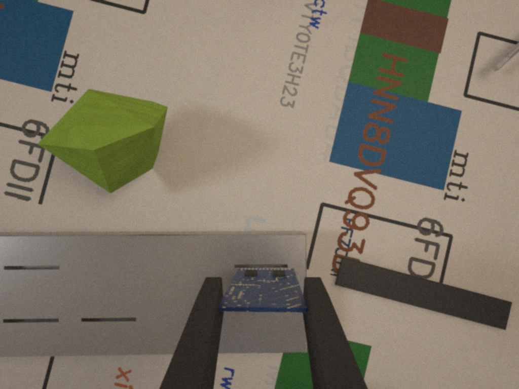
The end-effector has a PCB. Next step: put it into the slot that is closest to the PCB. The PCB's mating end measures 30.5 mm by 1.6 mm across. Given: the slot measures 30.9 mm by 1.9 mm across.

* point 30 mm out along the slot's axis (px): (263, 277)
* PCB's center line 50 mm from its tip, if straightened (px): (272, 294)
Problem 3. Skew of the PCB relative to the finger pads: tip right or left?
right
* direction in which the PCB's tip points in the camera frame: [0.04, 0.03, 1.00]
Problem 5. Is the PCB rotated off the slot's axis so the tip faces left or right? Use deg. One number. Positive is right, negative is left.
+4
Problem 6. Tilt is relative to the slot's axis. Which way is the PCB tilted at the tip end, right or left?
Right
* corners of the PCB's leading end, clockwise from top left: (238, 268), (293, 268), (293, 271), (238, 271)
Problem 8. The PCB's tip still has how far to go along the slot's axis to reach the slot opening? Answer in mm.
Unclear when looking along the axis: roughly 6 to 27 mm. A look from the side would help.
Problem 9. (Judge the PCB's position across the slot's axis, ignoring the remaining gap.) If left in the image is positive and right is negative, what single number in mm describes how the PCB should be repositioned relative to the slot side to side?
+2.4 mm
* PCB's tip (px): (266, 269)
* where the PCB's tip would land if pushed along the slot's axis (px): (265, 266)
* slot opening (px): (261, 266)
